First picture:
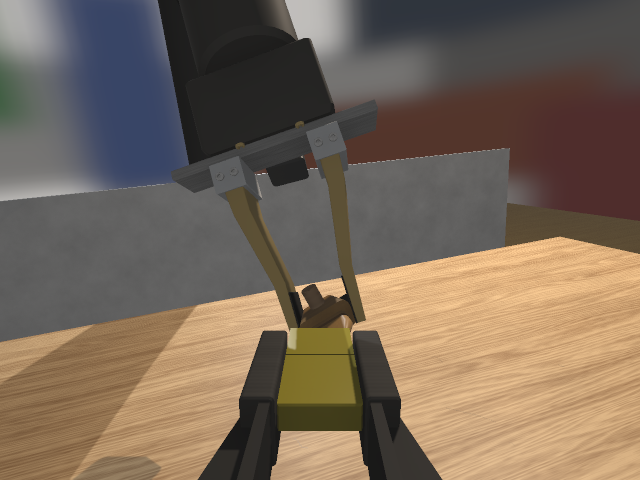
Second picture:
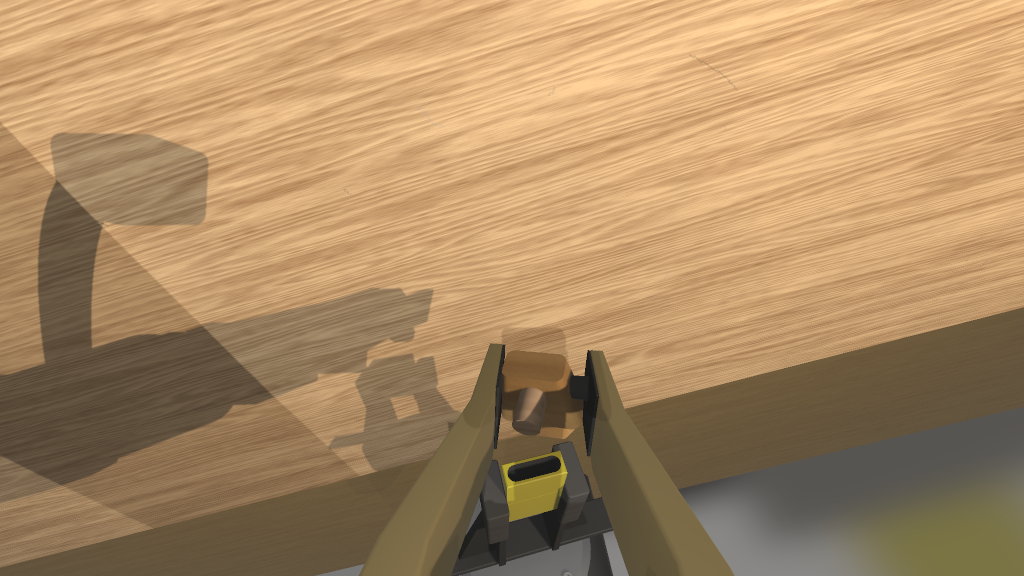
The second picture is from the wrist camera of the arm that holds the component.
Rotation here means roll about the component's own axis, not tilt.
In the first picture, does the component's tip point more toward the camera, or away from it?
Toward
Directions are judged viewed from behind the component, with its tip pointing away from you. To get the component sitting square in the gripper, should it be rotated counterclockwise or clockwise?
Counterclockwise
